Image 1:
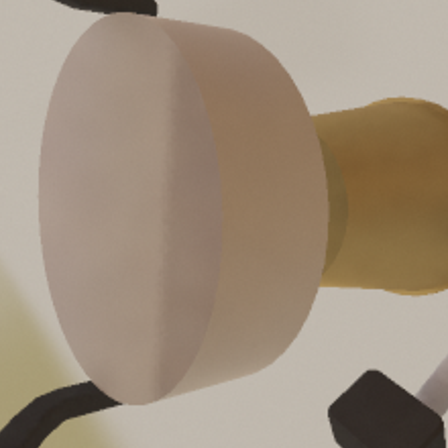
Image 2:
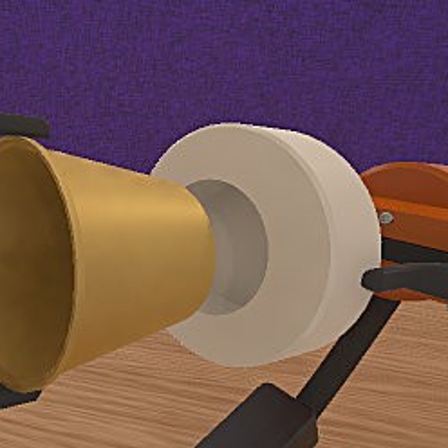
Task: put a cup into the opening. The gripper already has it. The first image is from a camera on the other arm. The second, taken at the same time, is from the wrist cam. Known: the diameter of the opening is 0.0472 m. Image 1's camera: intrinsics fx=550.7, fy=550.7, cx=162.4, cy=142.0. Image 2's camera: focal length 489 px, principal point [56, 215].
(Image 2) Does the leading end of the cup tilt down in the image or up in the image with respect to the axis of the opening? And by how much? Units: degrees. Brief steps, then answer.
Leading end at [157, 251]
50 mm back along its center line: [13, 261]
If it were straight, that would be at [13, 261]
The difference has a component of 0.0 px down in the image
At about 3.94 px/mm, that's 0.0 / 3.94 = 0.0 mm
Its rear end leans asin(0.0 / 50) = 0° that way
Answer: 0°

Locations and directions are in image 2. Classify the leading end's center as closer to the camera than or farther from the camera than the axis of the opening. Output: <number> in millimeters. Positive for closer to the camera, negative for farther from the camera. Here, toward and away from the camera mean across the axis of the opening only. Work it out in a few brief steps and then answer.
Image 2: leading end at [157, 251], opening at [207, 247]
Image 1: leading end at [281, 202], opening at [202, 190]
Let g be the gap along the axis, d the offset away from image 2's camera, and s the offset downward in image 2
s ≈ 0.2 mm
In image 2 it looks 14.7 mm out along the axis: 0.65 g + 0.76 d = 14.7
In image 1 it looks 4.0 mm across the axis (down is positive): -0.87 d + 0.48 s = 4.0
Solving: g = 27.9 mm, d = -4.5 mm
Answer: 4.5
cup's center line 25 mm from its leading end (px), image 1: [341, 198]
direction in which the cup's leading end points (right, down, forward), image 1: [-0.84, -0.01, -0.54]
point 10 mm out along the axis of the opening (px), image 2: [187, 248]
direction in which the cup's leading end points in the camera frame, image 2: [0.84, -0.01, 0.54]
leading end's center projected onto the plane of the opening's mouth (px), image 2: [217, 246]
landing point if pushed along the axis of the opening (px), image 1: [198, 207]
